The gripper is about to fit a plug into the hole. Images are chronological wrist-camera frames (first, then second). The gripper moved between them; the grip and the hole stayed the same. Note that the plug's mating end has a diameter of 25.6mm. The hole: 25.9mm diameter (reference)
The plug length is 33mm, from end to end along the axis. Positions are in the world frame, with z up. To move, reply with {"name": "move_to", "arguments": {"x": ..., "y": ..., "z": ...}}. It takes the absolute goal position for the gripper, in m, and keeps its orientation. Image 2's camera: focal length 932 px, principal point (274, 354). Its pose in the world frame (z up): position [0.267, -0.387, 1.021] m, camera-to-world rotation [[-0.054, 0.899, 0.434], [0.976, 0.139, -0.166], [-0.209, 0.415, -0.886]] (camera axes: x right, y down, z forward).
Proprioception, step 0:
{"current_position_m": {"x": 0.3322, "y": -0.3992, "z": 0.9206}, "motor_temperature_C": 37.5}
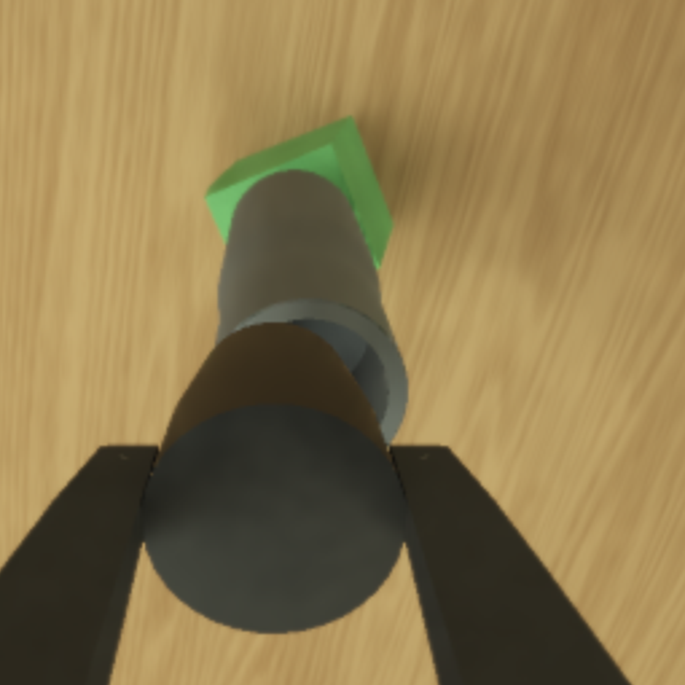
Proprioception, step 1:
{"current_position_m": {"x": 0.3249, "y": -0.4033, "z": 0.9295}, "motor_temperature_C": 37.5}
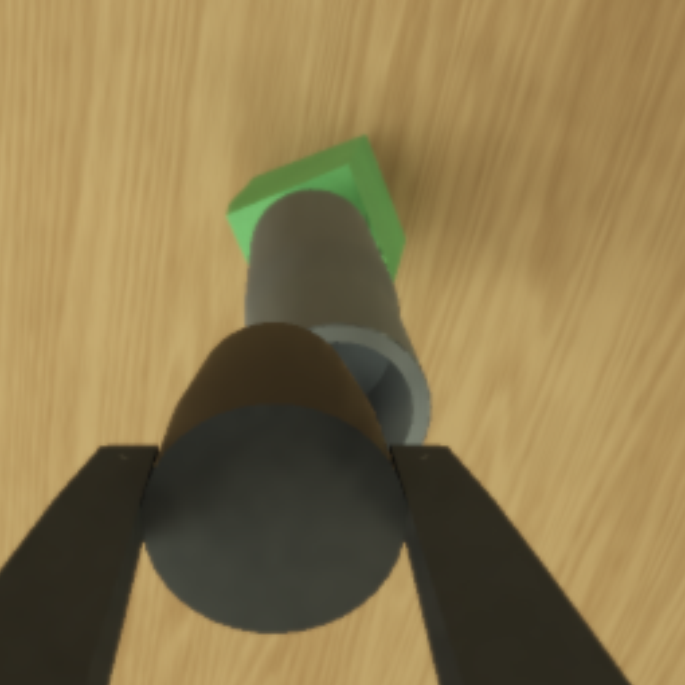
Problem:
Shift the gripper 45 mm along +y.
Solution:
{"name": "move_to", "arguments": {"x": 0.3249, "y": -0.3583, "z": 0.9295}}
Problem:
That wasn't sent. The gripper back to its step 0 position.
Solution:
{"name": "move_to", "arguments": {"x": 0.3322, "y": -0.3992, "z": 0.9206}}
